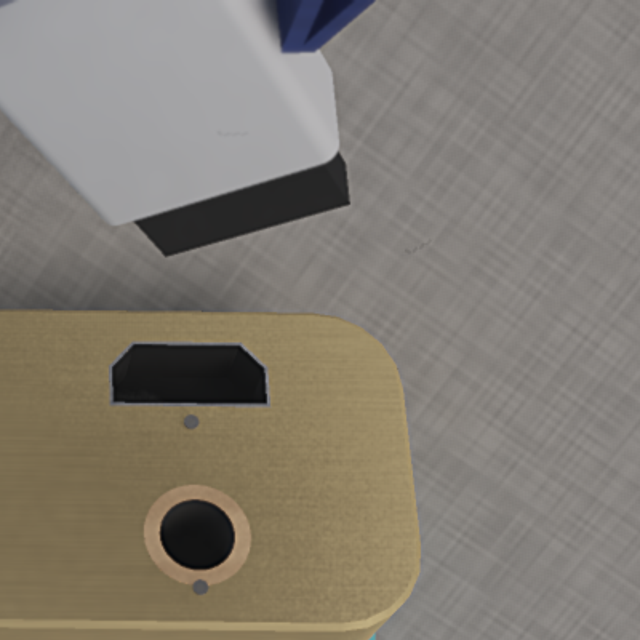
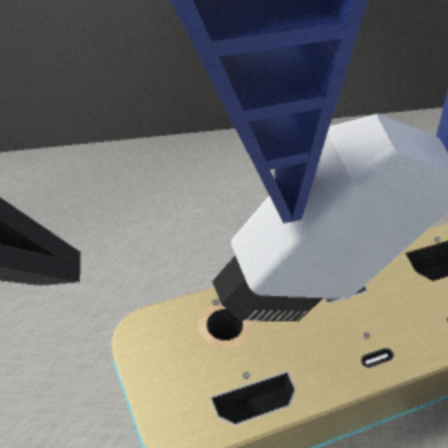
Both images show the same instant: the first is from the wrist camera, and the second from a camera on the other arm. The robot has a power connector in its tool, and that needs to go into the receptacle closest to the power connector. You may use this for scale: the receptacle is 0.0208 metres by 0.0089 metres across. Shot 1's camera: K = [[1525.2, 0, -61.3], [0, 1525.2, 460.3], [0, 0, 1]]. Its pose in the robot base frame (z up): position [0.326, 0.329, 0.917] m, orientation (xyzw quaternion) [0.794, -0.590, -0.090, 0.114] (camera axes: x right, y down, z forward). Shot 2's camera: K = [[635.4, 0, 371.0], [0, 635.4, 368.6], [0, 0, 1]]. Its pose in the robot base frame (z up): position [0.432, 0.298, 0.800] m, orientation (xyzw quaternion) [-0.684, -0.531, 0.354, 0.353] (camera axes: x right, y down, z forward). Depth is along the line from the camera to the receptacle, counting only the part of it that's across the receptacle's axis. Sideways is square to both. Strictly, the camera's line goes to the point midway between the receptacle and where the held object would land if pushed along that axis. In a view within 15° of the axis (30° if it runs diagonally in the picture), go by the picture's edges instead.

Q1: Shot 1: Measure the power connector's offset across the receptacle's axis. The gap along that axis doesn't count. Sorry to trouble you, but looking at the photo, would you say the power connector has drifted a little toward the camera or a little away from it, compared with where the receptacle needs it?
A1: toward
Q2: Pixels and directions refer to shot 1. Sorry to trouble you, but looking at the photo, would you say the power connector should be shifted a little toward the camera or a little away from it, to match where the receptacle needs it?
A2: away
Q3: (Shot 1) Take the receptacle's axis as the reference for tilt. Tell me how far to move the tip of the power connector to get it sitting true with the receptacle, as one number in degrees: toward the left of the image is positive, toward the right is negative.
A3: 30.3°
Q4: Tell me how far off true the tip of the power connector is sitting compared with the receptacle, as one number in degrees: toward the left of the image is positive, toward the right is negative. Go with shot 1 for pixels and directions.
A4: -30.3°
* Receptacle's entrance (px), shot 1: (188, 373)
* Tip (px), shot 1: (253, 198)
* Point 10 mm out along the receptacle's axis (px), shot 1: (200, 340)
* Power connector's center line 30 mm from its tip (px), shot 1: (133, 40)
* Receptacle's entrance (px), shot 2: (256, 399)
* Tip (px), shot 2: (262, 303)
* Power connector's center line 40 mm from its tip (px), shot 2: (402, 162)
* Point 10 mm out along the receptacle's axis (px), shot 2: (257, 384)
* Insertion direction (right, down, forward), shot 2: [-0.20, 0.41, 0.89]
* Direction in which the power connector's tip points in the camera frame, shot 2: [-0.65, 0.49, 0.58]
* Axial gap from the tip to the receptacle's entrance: 46.8 mm
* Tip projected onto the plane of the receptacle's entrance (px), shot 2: (254, 394)
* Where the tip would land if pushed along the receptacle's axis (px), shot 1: (188, 384)
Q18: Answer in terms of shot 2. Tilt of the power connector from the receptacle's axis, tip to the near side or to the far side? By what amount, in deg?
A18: Near side, 13.7°
